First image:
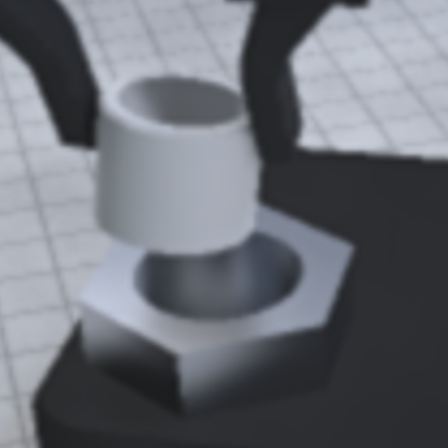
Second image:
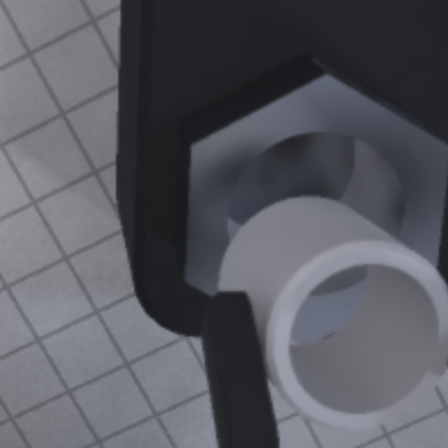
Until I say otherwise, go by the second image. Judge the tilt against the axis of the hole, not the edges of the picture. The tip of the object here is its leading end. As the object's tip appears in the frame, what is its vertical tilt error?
Tip tilted down
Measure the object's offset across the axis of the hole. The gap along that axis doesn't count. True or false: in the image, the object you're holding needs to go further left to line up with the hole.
False
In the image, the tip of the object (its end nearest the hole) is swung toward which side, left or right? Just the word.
left
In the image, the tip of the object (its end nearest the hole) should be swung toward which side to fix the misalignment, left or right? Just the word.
right
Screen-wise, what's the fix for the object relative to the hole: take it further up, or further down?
Take it further up on the screen.
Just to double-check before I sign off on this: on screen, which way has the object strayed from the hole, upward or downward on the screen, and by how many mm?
Downward, 4 mm
